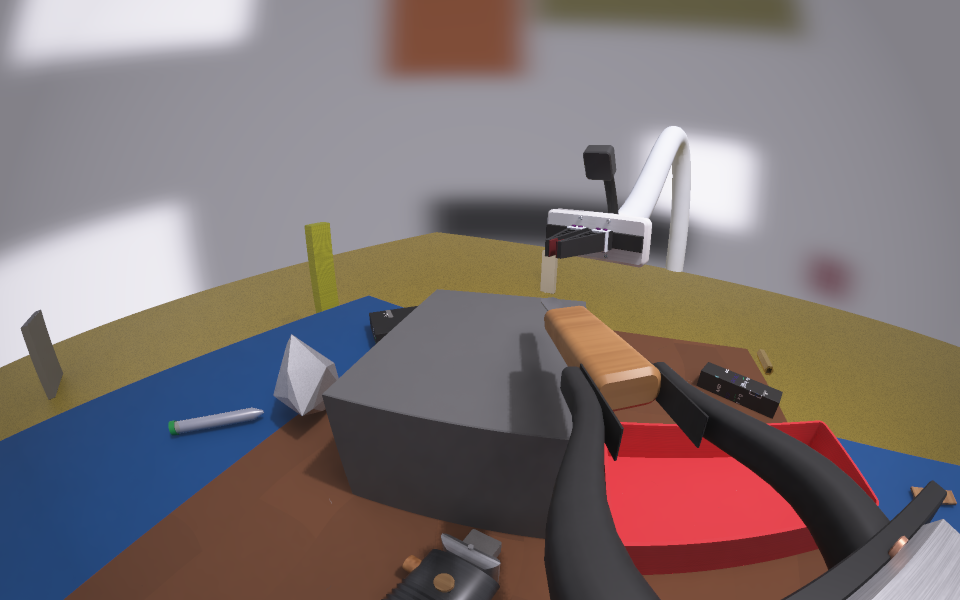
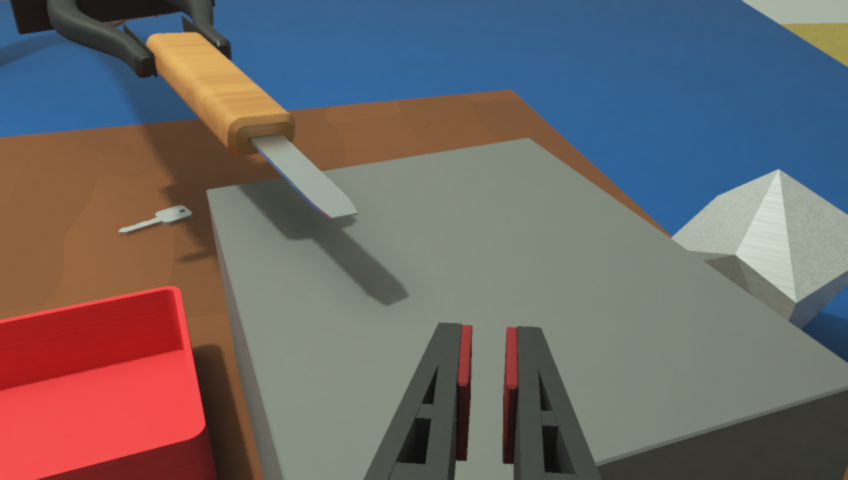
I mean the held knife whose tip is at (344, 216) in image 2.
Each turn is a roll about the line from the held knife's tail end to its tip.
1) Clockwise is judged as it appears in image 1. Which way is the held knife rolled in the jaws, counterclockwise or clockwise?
Counterclockwise
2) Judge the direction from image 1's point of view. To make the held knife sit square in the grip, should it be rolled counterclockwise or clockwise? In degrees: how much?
Clockwise, 7 degrees
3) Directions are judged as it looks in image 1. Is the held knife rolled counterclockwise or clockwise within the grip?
Counterclockwise
